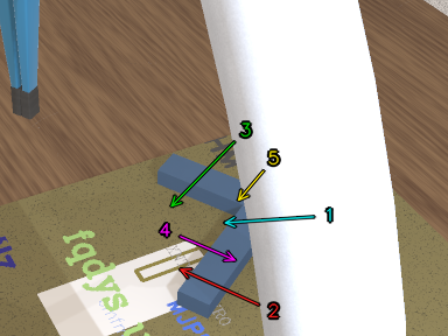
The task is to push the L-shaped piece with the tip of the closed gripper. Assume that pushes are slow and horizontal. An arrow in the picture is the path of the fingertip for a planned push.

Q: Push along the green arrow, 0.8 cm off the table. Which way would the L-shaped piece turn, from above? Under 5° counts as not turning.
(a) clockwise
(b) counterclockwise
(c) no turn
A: b
